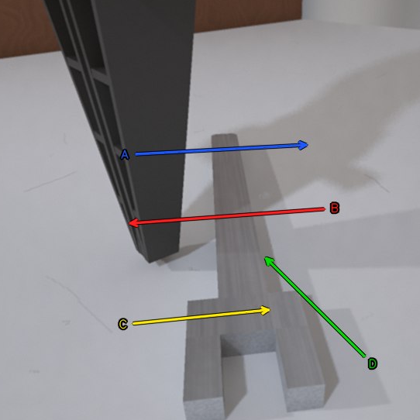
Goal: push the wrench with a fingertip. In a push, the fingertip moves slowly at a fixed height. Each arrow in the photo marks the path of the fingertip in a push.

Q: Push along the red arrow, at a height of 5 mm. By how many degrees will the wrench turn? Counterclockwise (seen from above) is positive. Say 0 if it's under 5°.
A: 33

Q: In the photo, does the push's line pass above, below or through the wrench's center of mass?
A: Above it

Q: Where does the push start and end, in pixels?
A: From (323, 209) to (130, 223)
